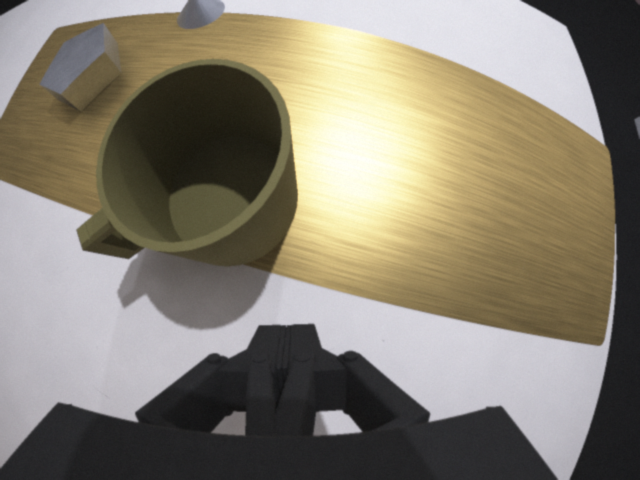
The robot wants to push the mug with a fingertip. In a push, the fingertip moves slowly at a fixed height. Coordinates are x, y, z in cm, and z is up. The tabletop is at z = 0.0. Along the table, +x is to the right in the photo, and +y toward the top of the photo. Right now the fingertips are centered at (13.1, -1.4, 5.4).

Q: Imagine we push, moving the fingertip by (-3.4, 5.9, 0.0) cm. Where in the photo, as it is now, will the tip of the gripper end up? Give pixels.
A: (213, 205)

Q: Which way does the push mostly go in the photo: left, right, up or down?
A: up

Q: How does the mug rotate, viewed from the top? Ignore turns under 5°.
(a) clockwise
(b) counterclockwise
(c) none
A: c

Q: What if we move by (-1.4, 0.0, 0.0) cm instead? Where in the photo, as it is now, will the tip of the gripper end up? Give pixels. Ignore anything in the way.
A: (255, 342)

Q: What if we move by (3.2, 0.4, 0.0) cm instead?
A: (364, 333)
